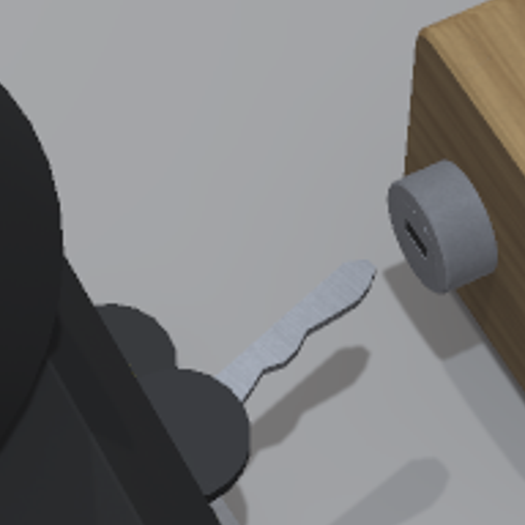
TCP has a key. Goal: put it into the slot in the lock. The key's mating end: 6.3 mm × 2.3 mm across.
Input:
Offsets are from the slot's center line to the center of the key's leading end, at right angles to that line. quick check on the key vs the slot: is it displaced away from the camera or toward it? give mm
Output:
toward the camera, 2.7 mm
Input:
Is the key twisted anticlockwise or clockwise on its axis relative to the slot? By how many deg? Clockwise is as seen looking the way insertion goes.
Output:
Hard to tell from this view: probably between 27.0° clockwise and 6.0° anticlockwise. A closer look or another angle would help.
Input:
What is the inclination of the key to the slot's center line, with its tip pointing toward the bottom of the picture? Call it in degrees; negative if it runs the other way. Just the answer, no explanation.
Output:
-16.4
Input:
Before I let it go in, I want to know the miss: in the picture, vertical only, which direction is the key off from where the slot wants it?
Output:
Down
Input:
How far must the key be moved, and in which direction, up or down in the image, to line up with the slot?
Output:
1.1 mm up
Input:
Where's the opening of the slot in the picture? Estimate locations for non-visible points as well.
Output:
(416, 238)
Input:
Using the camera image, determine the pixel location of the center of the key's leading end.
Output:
(371, 266)
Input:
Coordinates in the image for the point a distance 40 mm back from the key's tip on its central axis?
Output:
(193, 424)
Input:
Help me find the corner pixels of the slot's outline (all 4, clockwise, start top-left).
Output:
(406, 218), (427, 249), (426, 259), (405, 228)
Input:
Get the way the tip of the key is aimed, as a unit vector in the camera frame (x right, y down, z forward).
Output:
[0.70, -0.60, 0.39]
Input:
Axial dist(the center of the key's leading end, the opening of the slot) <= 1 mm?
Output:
no
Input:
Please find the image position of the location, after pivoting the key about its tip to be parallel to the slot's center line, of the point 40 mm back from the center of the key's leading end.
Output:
(149, 364)
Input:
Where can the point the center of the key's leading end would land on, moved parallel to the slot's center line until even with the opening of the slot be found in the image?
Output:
(424, 243)
